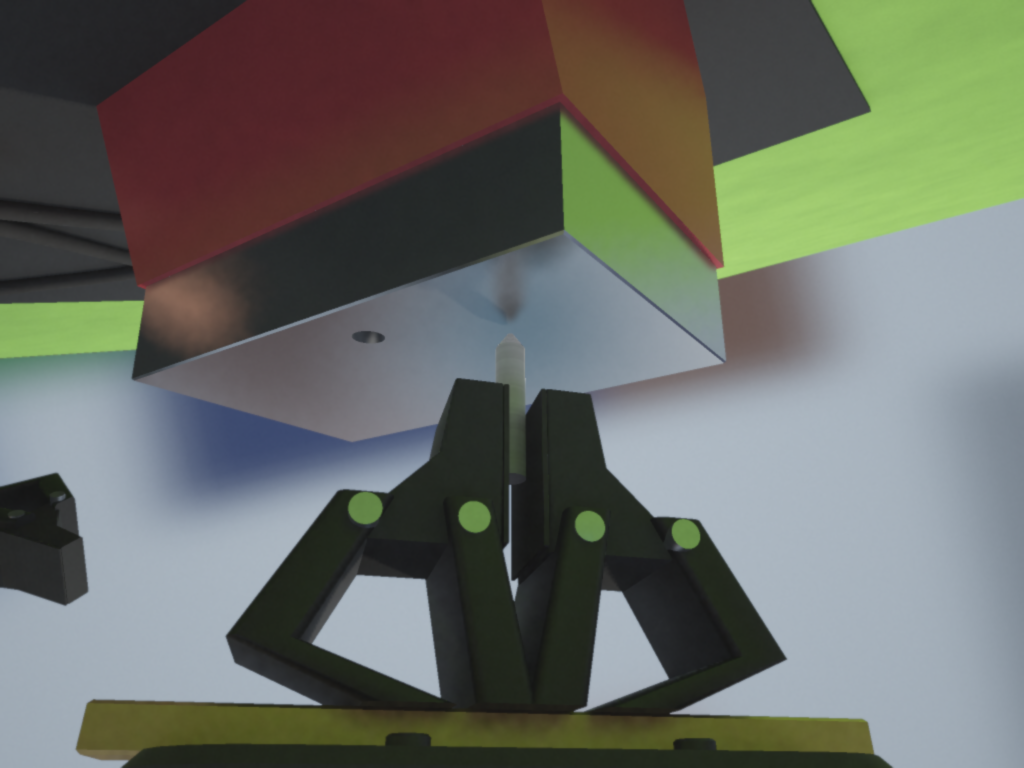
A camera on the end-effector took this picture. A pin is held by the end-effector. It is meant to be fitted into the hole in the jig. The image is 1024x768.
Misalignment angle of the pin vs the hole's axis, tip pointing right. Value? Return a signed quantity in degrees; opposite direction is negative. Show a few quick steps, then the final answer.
Tip at (510, 334)
20 mm back along its center line: (510, 435)
If it were straight, that would be at (511, 442)
The difference has a component of 2.9 px left
At about 5.85 px/mm, that's 2.9 / 5.85 = 0.5 mm
Its rear end leans asin(0.5 / 20) = 1° that way, so its tip points right
=> 1

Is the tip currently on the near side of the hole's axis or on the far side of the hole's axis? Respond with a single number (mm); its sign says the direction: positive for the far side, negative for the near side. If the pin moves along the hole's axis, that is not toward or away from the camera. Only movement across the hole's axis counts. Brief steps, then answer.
Tip at (510, 334), hole at (368, 337)
Gap along the axis ≈ 1.4 mm
Pushed straight in, it lands at (510, 327)
Its miss has a component of 13.7 px to the near side
Scale that way ≈ 2.11 px/mm
Offset = 13.7 / 2.11 = 6.5 mm
=> -6.5

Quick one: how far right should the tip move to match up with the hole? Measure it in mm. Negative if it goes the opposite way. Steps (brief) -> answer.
Tip at (510, 334), hole at (368, 337)
Gap along the axis ≈ 1.4 mm
Pushed straight in, it lands at (510, 327)
Its miss has a component of 141.5 px right
Scale that way ≈ 5.49 px/mm
Offset = 141.5 / 5.49 = 25.8 mm
=> -25.8

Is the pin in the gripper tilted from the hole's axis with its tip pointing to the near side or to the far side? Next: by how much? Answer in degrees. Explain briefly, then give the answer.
If it were straight, the pin would be seen about 67° from end-on
It's seen about 58° from end-on
Its rear end leans 67 - 58 = 9° to the near side, so its tip points to the far side
=> 9 degrees to the far side

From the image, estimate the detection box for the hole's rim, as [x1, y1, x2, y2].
[351, 330, 385, 343]

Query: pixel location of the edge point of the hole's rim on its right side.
(385, 337)

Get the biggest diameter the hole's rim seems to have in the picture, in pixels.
33

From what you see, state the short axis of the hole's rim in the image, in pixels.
12

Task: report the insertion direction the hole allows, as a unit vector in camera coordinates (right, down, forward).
[-0.01, -0.94, 0.33]

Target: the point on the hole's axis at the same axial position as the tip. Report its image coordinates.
(368, 344)
